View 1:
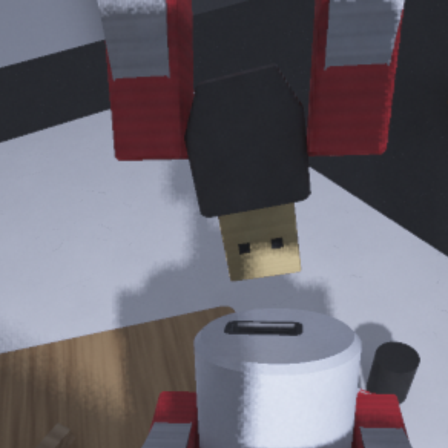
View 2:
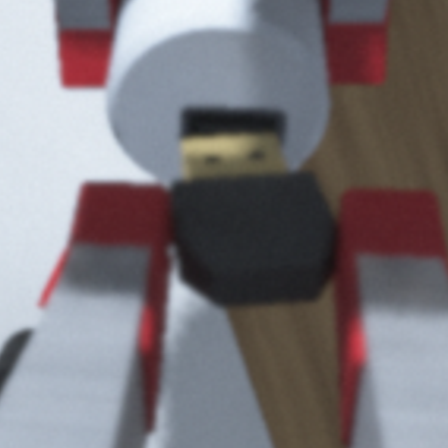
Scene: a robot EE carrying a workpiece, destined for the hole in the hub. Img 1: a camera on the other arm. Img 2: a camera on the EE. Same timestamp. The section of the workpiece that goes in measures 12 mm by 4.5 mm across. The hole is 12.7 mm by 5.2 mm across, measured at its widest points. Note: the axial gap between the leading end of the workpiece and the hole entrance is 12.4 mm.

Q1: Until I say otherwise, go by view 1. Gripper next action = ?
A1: Tilt the workpiece's back end 8.3° right and 10.8° to the far side, pivoting on its tip. Roll it 2.5° clockwise, as seen from its back end. Move the workpiece 5.5 mm to the far side. Then slide it straight in.
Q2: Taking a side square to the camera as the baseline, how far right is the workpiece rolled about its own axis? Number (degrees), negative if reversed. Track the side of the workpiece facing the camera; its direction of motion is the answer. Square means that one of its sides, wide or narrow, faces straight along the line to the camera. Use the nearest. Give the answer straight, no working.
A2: -4.5
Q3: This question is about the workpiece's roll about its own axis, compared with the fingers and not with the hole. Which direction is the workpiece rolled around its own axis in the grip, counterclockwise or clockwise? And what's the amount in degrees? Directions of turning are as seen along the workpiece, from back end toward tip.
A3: 1.1° counterclockwise
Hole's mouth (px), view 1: [263, 328]
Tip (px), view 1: [265, 271]
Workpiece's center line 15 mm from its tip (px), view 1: [252, 183]
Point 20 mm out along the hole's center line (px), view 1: [264, 221]
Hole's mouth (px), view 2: [232, 128]
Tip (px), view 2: [228, 152]
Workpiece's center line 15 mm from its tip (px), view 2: [245, 212]
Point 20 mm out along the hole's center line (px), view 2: [231, 224]
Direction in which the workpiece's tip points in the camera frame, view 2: [-0.02, -0.45, 0.89]
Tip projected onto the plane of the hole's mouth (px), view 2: [229, 96]
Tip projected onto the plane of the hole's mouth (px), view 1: [264, 338]
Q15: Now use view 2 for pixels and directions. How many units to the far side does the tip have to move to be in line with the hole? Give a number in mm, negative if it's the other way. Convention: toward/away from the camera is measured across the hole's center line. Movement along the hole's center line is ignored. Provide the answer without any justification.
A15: 5.5
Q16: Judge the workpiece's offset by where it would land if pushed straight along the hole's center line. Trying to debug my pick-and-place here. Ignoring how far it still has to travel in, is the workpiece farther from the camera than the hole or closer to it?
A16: Closer
